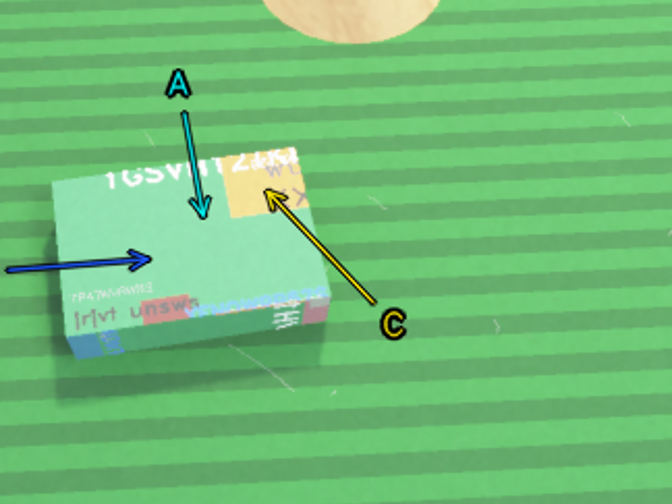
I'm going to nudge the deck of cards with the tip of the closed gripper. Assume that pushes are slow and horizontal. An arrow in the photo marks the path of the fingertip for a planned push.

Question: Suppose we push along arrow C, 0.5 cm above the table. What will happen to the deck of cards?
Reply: It slides, and turns counterclockwise by about 20° (seen from above).
